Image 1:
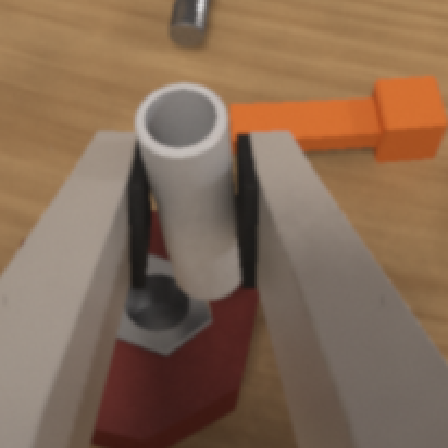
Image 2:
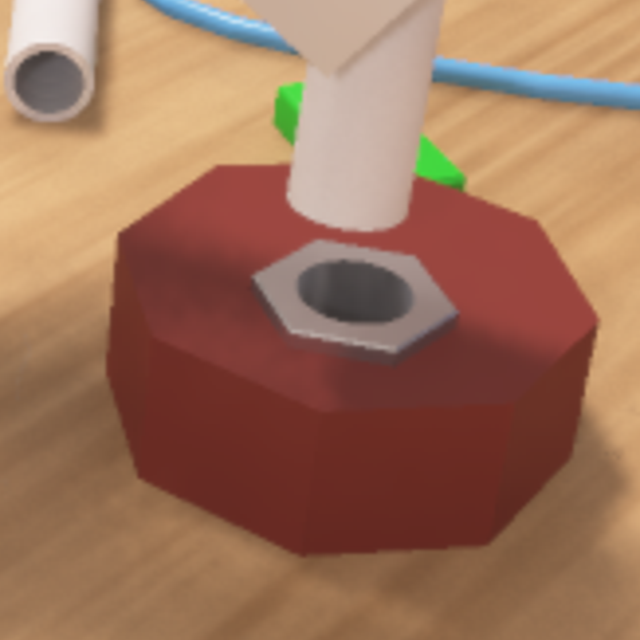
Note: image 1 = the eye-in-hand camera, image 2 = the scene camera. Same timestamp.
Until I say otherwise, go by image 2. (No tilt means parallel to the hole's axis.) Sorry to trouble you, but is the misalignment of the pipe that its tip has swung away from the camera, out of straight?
No

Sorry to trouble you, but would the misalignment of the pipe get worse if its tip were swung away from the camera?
No

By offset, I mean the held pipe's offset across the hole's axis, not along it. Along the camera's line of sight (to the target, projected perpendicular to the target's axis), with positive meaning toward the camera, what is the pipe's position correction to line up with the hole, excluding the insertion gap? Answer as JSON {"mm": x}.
{"mm": -11.4}

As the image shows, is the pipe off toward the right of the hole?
No
